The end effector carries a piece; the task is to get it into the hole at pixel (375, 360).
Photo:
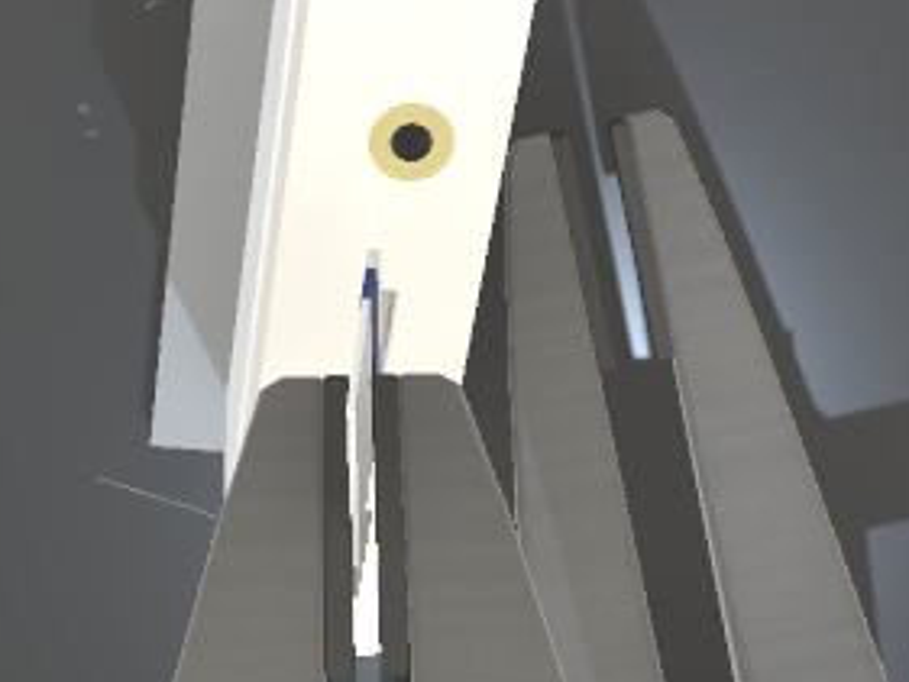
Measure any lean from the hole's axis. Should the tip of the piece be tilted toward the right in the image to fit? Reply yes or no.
no
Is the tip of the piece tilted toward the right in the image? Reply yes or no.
yes
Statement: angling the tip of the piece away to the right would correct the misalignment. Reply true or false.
false
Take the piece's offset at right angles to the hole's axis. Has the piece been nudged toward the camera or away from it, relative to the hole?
Toward it
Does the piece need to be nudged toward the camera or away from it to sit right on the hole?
Away from it
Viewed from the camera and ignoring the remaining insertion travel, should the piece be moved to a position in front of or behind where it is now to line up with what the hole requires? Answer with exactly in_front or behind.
behind
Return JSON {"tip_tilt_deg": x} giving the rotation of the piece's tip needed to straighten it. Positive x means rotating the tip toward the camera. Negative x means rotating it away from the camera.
{"tip_tilt_deg": 3}
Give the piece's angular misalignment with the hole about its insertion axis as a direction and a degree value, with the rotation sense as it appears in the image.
anticlockwise 9 deg
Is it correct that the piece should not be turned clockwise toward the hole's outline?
No
